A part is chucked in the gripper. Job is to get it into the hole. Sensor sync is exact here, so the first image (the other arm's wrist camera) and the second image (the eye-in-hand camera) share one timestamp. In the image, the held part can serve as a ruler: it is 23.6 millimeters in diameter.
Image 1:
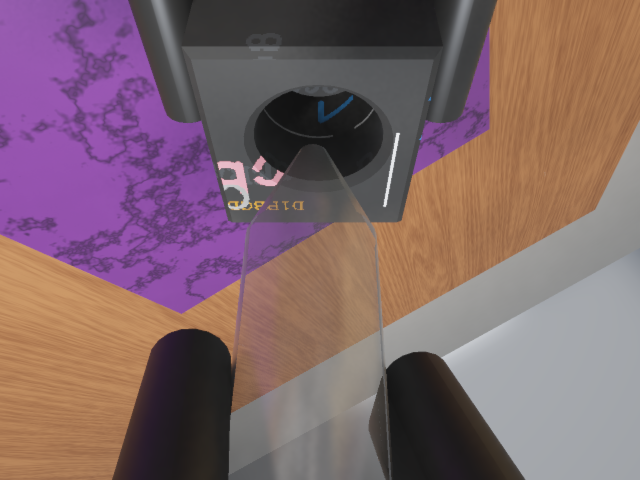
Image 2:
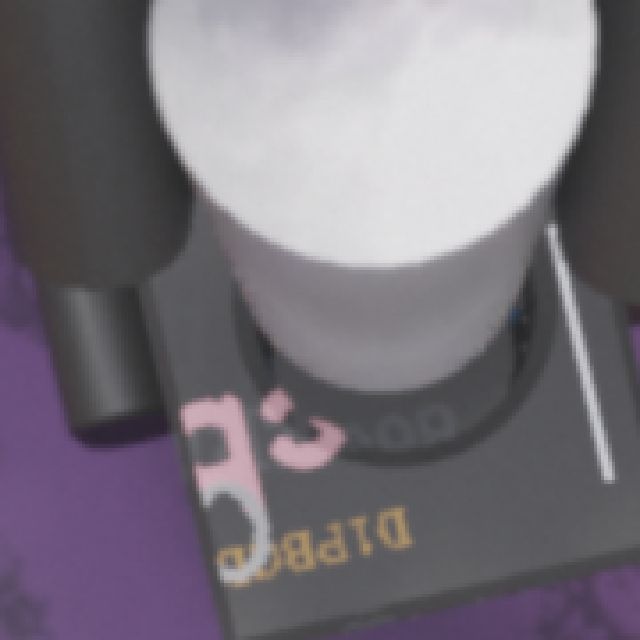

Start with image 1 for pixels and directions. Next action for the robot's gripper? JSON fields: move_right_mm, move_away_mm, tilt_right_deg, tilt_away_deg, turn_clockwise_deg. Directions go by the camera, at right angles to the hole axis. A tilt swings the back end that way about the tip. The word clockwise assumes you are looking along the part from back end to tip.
{"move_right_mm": 1.1, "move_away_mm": 0.3, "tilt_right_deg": 0, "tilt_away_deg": 0, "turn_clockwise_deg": 0}
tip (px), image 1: [313, 154]
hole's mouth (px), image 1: [318, 145]
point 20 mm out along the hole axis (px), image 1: [318, 223]
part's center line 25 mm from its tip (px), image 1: [310, 258]
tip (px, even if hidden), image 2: [382, 296]
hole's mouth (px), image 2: [394, 303]
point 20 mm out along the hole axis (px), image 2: [396, 256]
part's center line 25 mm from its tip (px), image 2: [380, 234]
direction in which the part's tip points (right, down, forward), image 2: [0.00, -0.06, 1.00]
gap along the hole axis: 2.9 mm
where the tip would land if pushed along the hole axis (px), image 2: [382, 302]
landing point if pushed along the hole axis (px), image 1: [313, 144]
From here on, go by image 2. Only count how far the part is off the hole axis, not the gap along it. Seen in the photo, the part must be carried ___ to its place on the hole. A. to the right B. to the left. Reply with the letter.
A
